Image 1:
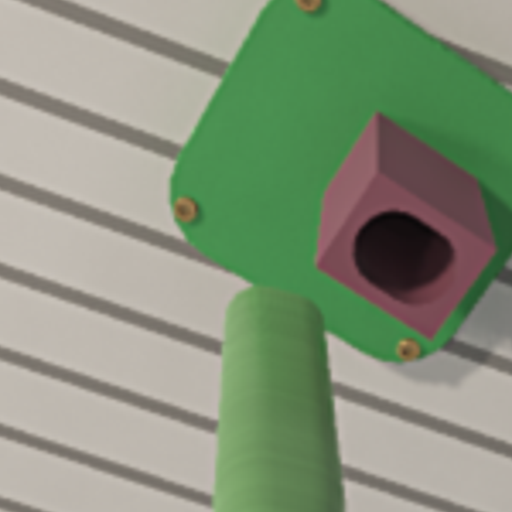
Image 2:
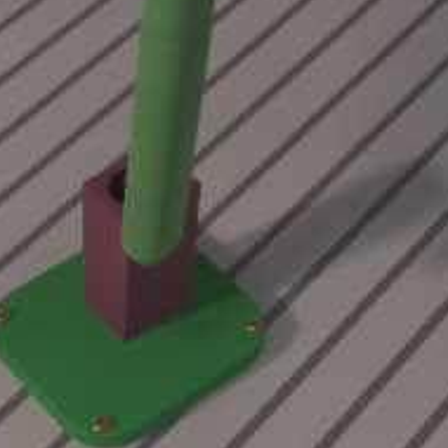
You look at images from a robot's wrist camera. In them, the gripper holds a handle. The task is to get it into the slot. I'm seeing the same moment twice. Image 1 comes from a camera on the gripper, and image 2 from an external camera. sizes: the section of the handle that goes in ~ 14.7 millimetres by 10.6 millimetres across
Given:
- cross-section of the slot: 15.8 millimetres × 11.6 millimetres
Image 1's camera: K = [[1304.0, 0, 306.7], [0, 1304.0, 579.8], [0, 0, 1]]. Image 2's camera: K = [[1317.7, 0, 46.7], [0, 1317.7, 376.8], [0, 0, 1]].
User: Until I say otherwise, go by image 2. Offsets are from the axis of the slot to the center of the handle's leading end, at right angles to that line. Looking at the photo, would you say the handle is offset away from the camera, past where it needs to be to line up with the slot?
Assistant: No

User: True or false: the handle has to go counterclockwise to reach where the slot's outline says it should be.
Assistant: False.

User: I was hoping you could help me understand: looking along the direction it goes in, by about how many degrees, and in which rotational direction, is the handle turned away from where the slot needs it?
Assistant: 16° counterclockwise

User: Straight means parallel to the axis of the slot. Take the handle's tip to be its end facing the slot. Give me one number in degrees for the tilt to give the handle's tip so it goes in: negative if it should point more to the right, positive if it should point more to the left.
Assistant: -3°

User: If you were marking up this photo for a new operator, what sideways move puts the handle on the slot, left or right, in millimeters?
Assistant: Left, 3 mm

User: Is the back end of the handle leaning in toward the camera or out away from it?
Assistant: away

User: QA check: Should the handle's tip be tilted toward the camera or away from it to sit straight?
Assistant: The tip should be tilted 4° away from the camera.
